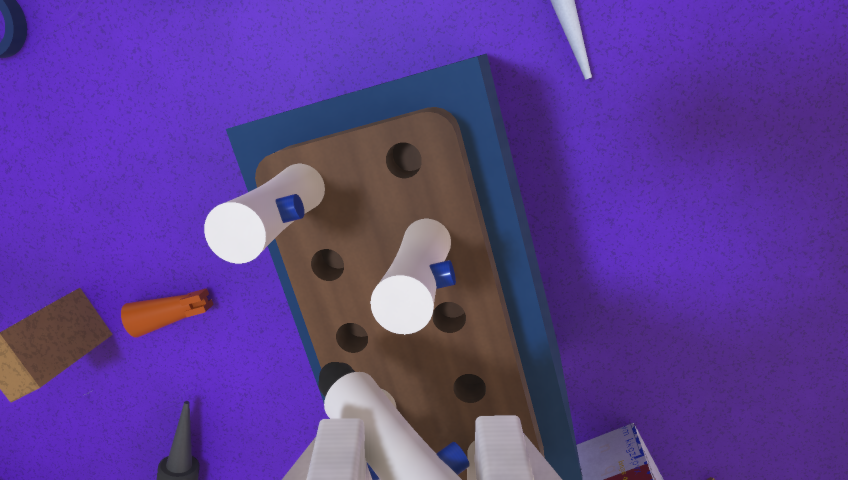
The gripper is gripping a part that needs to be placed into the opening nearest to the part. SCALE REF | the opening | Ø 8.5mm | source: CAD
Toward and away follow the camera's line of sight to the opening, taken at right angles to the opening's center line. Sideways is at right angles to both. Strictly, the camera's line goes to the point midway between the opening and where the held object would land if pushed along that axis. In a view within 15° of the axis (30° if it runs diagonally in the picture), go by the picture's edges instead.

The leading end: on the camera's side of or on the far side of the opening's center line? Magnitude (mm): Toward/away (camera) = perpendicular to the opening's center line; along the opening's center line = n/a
4.6 mm to the camera's side
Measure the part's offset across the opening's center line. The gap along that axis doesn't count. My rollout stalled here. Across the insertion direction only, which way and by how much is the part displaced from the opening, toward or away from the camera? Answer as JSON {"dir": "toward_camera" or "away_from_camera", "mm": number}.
{"dir": "toward_camera", "mm": 4.6}
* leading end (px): (330,372)
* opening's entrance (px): (352,338)
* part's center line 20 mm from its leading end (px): (374,426)
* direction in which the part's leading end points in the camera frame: [-0.54, -0.35, 0.76]
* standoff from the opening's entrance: 26.1 mm
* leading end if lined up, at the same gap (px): (324,390)
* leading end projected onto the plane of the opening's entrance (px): (357,322)
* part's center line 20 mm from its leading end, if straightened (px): (302,425)
